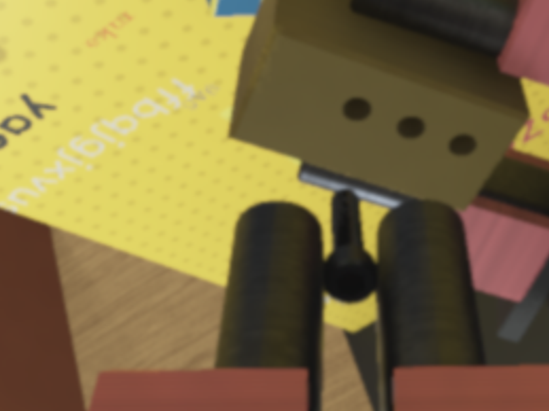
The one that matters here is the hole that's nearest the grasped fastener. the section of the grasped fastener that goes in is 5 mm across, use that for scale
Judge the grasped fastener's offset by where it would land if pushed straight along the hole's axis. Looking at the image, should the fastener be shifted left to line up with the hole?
No
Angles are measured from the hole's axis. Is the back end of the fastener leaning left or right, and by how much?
Right, 2.1°
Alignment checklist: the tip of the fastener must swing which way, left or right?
right
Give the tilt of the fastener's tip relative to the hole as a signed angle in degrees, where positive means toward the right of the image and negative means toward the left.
-2.1°
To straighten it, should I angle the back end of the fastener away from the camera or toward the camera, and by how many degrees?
Away from the camera, 13.9 degrees
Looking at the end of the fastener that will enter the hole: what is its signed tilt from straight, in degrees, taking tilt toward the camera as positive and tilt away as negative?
-13.9°
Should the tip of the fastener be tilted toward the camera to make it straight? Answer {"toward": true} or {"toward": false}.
{"toward": true}
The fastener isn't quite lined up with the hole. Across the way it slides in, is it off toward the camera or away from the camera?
away
